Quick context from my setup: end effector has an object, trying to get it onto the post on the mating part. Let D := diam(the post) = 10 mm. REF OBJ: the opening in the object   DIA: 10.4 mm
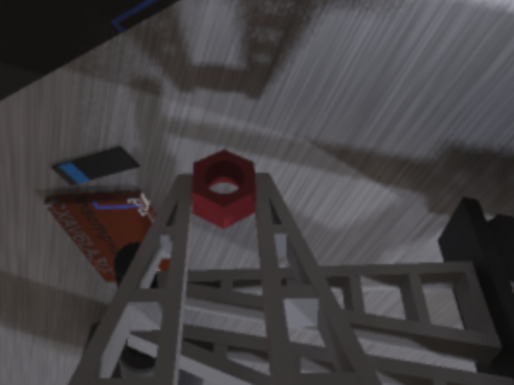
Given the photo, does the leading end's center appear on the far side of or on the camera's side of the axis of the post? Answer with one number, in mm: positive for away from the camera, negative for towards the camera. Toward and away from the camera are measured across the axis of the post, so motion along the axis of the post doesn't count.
12.1

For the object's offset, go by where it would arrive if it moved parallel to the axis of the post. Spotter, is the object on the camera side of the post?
No

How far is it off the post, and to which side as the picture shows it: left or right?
23.2 mm to the right

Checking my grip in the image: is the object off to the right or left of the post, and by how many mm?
Right, 23.2 mm

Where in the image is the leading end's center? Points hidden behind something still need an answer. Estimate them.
[223, 198]

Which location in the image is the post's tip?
[133, 259]

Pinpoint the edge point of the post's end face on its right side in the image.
[154, 256]

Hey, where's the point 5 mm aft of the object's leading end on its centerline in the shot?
[223, 185]

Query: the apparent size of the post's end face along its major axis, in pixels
43 px

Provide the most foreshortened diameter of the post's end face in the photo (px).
35 px

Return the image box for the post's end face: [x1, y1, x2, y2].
[113, 241, 154, 278]

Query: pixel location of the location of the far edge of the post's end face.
[134, 241]

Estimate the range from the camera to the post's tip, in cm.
13.9 cm

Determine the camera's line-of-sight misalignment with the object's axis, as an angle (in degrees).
38.7°

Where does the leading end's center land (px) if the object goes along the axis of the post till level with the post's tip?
[223, 204]

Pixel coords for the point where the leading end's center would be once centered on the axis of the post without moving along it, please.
[133, 253]
